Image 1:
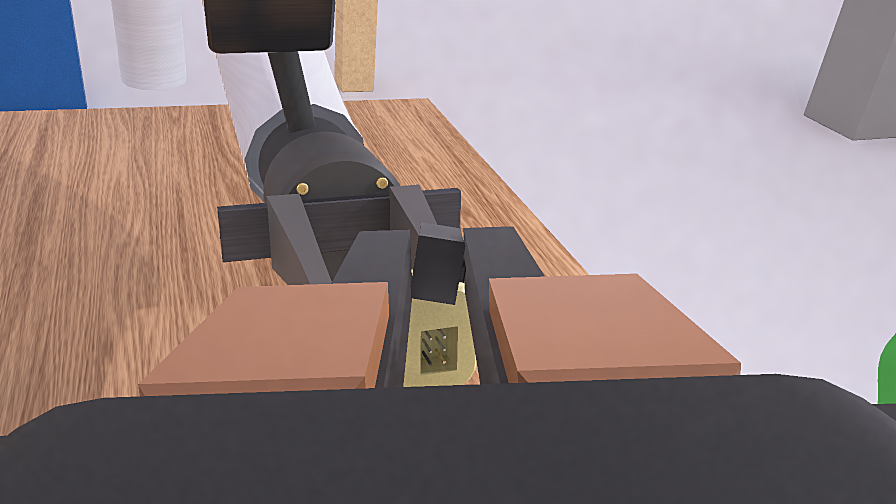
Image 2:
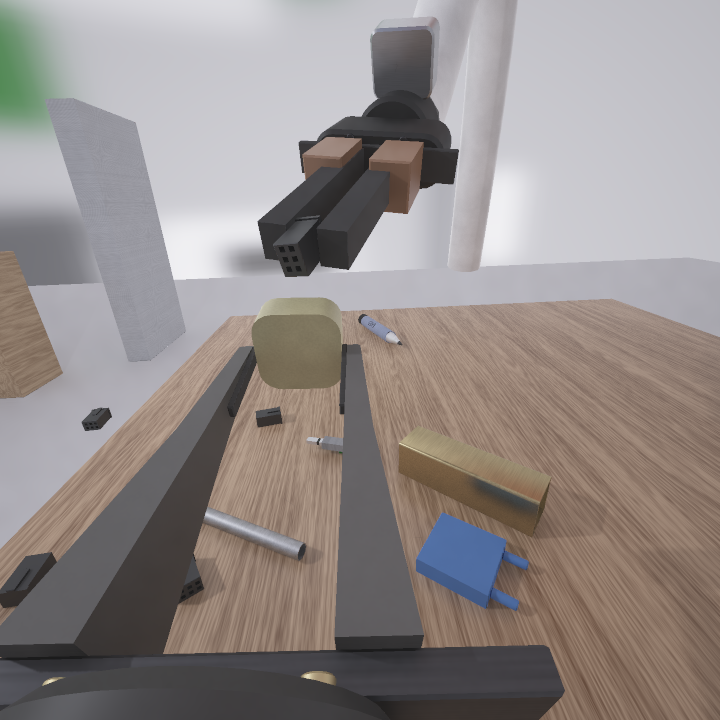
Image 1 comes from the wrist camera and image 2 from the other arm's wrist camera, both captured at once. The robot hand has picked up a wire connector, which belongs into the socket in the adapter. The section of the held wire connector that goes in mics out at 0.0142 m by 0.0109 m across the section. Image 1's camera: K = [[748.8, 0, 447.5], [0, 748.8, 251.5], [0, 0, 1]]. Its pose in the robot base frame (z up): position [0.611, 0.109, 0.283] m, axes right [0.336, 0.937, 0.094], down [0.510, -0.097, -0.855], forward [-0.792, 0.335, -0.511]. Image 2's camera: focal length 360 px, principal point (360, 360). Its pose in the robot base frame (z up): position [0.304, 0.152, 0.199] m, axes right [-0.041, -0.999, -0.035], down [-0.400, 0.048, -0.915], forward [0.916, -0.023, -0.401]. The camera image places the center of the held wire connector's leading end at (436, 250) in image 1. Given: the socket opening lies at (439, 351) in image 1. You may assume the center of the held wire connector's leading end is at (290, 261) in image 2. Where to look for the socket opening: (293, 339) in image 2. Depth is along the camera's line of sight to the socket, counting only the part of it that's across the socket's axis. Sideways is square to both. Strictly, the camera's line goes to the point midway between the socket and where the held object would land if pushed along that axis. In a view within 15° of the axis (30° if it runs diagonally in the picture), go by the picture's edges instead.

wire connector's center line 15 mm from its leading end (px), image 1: (436, 262)
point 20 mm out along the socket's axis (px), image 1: (462, 385)
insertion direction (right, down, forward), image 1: [-0.32, -0.35, 0.88]
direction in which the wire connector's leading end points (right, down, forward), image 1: [-0.02, -0.20, 0.98]
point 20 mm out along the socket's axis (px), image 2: (299, 317)
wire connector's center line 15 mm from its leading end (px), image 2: (305, 243)
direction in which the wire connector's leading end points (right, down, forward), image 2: [-0.28, 0.67, -0.69]
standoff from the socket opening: 3.7 mm
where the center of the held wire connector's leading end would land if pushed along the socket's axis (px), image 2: (289, 264)
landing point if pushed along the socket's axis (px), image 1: (432, 245)
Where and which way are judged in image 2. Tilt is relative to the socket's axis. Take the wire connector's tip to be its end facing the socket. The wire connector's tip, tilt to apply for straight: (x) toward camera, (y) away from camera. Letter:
x
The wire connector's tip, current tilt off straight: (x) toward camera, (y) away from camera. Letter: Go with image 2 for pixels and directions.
y
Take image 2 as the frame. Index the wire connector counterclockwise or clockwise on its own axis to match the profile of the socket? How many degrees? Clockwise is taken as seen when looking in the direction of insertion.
10° counterclockwise
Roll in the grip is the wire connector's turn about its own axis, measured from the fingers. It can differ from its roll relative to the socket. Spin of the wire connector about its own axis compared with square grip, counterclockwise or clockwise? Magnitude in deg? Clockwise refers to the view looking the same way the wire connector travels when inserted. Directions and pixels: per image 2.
11° clockwise
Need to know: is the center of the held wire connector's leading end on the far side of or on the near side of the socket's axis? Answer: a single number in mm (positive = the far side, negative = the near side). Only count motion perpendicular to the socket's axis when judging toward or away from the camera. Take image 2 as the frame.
-31.6
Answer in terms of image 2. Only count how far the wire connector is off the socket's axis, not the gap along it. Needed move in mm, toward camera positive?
-31.6 mm
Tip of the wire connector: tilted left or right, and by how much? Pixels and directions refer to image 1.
Right by 9°
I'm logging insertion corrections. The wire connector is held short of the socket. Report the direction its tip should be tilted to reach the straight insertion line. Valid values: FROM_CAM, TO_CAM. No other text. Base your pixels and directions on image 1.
TO_CAM
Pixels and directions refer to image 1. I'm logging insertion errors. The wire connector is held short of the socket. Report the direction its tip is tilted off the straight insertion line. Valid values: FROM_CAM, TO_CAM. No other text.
FROM_CAM
